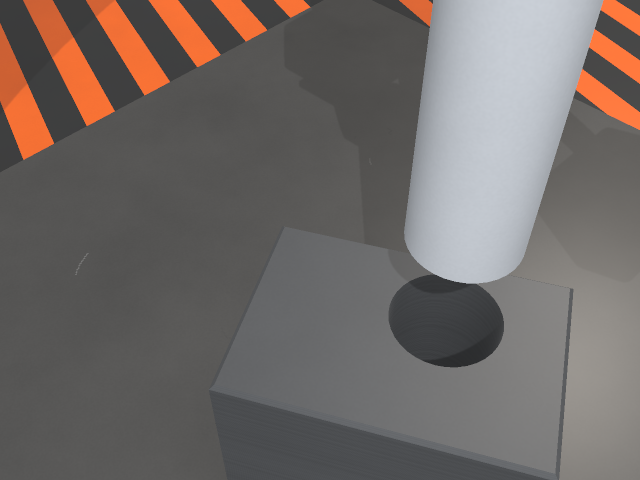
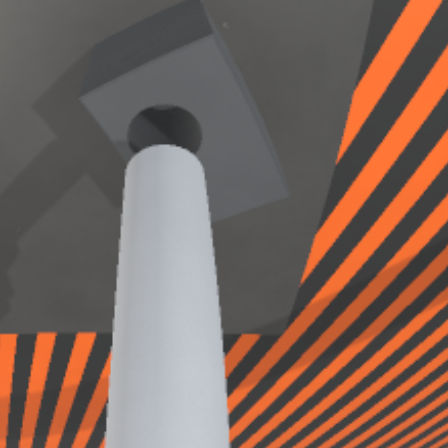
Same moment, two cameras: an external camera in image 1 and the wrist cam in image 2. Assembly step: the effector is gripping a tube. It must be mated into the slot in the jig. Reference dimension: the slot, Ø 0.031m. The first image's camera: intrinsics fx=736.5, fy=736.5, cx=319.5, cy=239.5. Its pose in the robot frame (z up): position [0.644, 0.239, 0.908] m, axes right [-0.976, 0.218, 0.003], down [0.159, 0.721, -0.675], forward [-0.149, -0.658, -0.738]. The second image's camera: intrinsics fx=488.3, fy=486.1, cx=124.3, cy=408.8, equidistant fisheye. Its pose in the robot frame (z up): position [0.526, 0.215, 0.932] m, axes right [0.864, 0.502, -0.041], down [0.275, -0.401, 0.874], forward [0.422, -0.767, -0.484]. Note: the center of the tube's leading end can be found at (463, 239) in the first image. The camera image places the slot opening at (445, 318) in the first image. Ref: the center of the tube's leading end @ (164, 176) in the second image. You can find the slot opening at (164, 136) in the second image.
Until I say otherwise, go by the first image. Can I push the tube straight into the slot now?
Yes. It's lined up and straight, so guide it straight in.
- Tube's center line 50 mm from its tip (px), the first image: (502, 59)
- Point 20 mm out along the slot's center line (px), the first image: (456, 270)
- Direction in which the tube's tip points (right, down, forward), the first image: [0.00, 0.68, 0.73]
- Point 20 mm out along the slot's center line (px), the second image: (165, 160)
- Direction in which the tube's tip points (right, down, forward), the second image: [0.04, -0.88, 0.48]
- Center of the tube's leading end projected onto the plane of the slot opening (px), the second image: (163, 136)
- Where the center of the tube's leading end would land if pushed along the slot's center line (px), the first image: (447, 316)
